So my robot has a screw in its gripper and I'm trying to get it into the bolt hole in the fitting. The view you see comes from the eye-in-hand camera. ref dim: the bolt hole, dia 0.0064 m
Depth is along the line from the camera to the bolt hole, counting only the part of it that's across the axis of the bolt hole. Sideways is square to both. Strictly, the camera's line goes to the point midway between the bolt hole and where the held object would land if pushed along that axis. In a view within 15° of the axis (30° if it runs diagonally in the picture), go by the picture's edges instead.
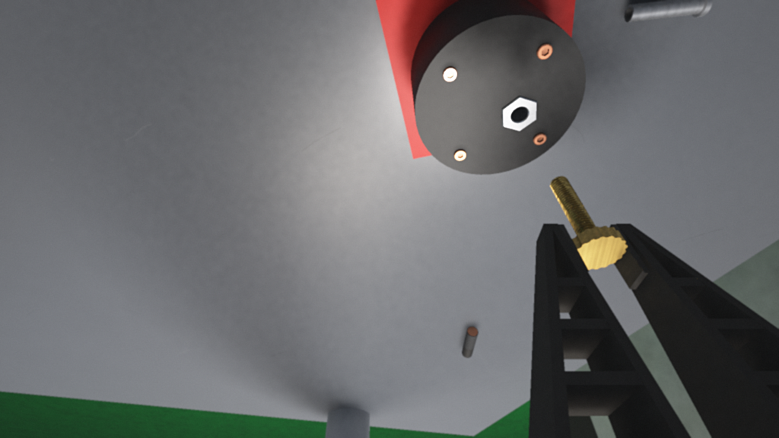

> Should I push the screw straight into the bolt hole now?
Yes. It's lined up and straight, so slide it straight in.
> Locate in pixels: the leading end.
[558, 182]
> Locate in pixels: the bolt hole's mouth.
[519, 114]
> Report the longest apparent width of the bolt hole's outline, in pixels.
19
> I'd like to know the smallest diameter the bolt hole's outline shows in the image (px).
14
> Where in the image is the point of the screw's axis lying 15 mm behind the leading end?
[578, 217]
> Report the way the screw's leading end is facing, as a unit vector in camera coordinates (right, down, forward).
[0.00, -0.69, 0.73]
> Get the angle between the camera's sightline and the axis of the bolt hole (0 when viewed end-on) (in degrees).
33
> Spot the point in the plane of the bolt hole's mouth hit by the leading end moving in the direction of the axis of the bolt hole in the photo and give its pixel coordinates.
[519, 114]
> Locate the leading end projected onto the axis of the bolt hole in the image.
[558, 183]
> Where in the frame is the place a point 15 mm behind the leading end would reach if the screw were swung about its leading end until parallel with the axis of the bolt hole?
[578, 217]
